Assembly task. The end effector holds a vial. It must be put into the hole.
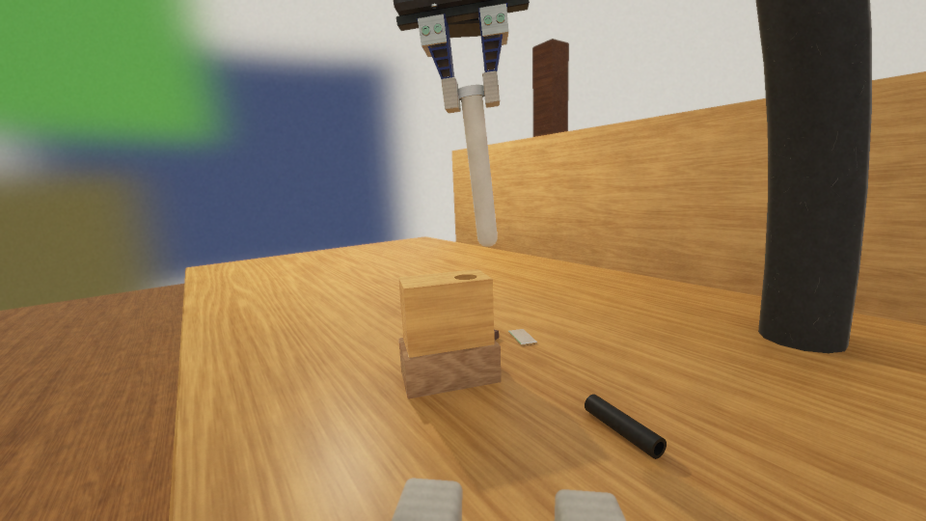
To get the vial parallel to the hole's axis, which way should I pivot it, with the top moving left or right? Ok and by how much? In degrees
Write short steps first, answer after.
Lower end at x=488, y=246
50 mm back along its center line: x=481, y=180
If it were straight, that would be at x=486, y=179
The difference has a component of 5.6 px left
At about 1.36 px/mm, that's 5.6 / 1.36 = 4.1 mm
Its top leans asin(4.1 / 50) = 5° that way, so its lower end points right
Final answer: right, 5°
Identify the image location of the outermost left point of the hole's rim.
x=454, y=277
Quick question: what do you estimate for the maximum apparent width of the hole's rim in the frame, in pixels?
23 px
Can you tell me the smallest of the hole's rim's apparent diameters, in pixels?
6 px
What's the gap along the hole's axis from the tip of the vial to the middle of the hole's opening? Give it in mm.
22.0 mm
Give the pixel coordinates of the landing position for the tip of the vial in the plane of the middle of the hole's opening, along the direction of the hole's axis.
x=489, y=274
